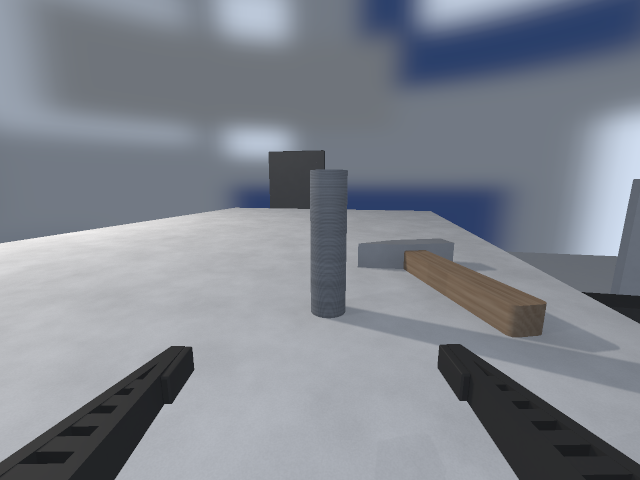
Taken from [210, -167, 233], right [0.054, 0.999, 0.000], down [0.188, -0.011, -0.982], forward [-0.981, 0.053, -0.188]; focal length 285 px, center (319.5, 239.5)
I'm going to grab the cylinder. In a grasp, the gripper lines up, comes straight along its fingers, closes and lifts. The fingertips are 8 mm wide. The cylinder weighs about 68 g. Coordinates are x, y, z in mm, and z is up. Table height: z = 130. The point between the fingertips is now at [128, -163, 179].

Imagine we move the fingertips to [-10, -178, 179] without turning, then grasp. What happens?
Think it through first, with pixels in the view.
Open fingertips: [241, 255] and [340, 255]
Their height above the table: 49 mm
Way in: a finger hits the cylinder at [341, 262].
Answer: A finger hits the cylinder on the way in.

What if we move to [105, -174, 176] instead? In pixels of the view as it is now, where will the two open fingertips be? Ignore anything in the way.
[188, 332] and [385, 330]

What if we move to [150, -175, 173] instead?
[114, 437] and [432, 433]

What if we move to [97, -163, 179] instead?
[221, 315] and [404, 314]

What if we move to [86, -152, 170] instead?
[253, 323] and [419, 322]
